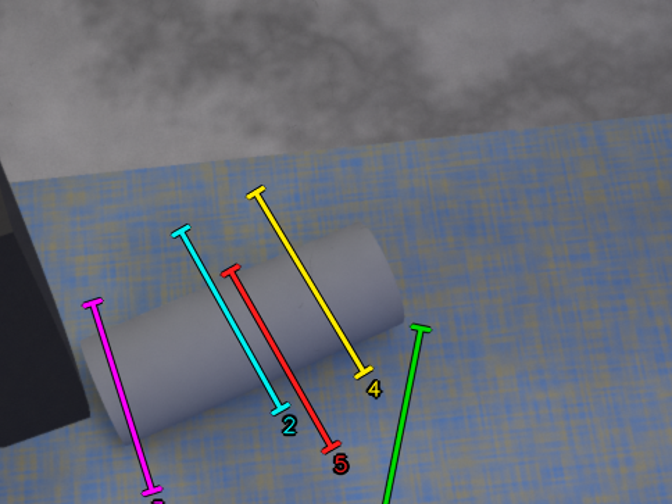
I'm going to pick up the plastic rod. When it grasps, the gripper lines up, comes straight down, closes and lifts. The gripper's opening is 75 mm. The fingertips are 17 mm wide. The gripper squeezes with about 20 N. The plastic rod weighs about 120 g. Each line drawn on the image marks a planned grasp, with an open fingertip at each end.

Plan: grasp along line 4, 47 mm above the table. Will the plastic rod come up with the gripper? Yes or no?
No
